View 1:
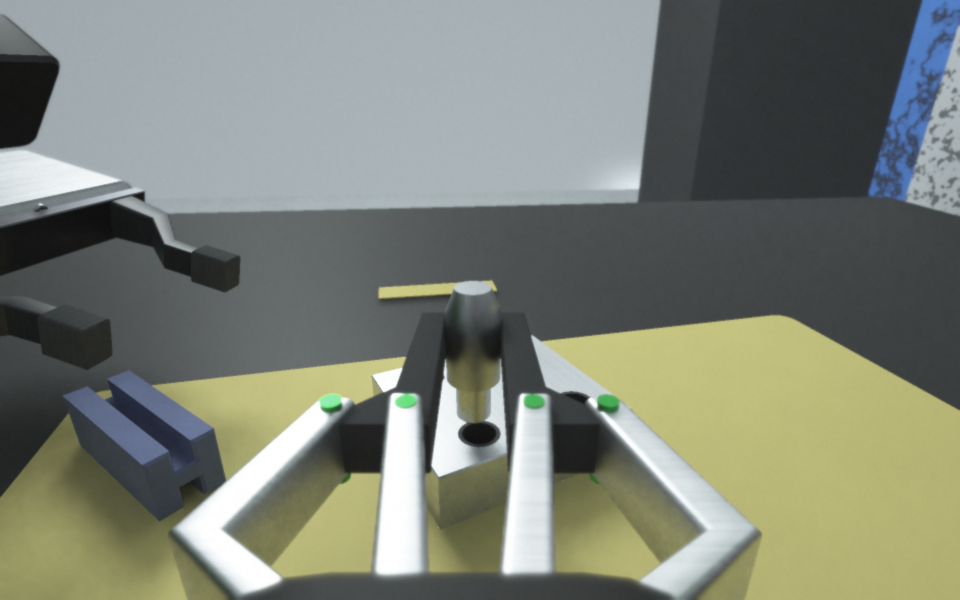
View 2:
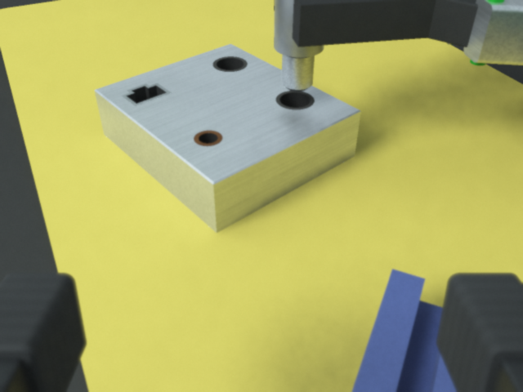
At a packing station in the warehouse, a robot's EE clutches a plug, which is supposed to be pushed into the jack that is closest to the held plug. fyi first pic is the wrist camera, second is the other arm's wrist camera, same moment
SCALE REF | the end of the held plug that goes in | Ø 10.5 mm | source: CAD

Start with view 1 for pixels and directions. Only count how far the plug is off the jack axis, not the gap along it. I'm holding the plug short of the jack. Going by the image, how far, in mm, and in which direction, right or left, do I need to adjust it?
1.7 mm, right

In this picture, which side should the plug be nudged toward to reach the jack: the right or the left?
It should be nudged toward the right.
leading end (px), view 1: (473, 416)
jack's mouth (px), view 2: (295, 99)
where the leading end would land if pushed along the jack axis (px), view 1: (473, 433)
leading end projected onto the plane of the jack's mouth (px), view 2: (296, 102)
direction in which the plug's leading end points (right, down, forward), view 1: [0.00, 0.92, 0.38]
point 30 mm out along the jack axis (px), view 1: (479, 347)
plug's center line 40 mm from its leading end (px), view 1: (472, 296)
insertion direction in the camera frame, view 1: [0.00, 0.92, 0.39]

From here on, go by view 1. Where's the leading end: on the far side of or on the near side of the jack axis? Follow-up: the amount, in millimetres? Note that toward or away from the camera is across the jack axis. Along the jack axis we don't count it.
far side, 0.1 mm
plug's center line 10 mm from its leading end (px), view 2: (298, 58)
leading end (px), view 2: (296, 86)
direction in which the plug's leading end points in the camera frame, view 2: [0.00, 0.77, 0.64]
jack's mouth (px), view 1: (479, 433)
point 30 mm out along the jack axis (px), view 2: (299, 13)

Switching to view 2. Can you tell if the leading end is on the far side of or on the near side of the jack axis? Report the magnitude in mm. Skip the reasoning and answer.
near side, 1.7 mm

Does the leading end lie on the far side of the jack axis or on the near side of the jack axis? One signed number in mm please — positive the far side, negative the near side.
-1.7
